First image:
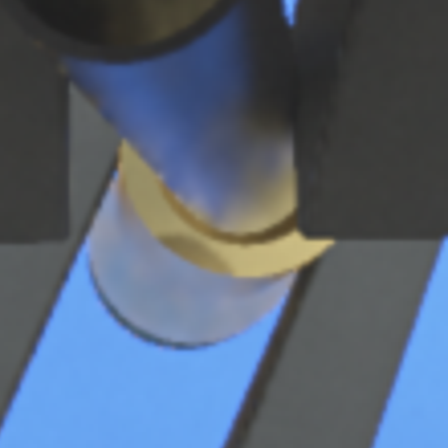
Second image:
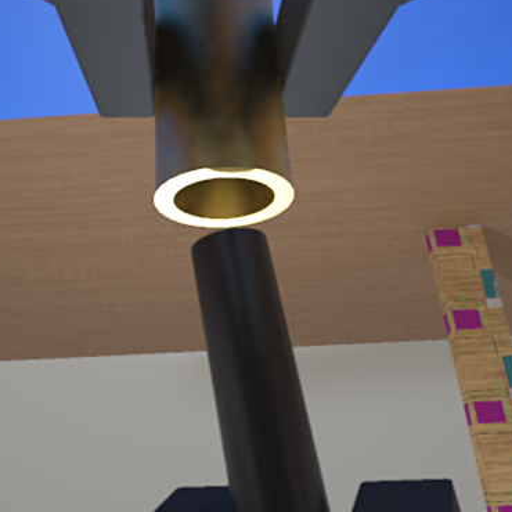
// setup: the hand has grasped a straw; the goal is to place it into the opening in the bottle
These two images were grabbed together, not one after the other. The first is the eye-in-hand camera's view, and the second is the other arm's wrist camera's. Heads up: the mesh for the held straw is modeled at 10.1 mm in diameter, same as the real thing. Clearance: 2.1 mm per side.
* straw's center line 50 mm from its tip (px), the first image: [179, 37]
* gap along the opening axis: 7.6 mm
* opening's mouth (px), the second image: [223, 199]
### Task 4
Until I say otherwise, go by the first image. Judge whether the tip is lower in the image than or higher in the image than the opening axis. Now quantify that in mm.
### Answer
lower, 1.9 mm
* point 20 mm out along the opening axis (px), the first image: [272, 109]
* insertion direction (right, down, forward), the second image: [-0.02, -0.88, 0.47]
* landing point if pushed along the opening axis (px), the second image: [225, 192]
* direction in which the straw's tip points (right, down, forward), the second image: [-0.14, -0.84, 0.52]
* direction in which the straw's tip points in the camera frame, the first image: [0.14, -0.02, 0.99]
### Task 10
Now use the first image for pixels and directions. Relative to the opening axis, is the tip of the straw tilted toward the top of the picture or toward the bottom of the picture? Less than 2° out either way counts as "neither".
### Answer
neither
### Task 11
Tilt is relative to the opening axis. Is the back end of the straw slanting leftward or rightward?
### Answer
It slants leftward.
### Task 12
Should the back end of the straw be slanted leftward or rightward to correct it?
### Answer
It should be slanted rightward.
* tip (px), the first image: [241, 163]
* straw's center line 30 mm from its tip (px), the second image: [279, 502]
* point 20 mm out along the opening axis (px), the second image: [231, 345]
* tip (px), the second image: [228, 245]
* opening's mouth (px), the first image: [246, 151]
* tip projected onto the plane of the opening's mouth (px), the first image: [233, 176]
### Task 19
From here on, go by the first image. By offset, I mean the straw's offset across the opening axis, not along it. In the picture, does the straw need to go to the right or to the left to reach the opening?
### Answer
It needs to go to the right.
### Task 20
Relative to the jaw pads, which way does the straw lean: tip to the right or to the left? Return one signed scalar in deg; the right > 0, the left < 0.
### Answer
+8
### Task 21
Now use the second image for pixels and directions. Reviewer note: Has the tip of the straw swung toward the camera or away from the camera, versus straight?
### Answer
The tip has swung 3° away from the camera.
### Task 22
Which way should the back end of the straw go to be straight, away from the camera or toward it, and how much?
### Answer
Away from the camera, 3 degrees.
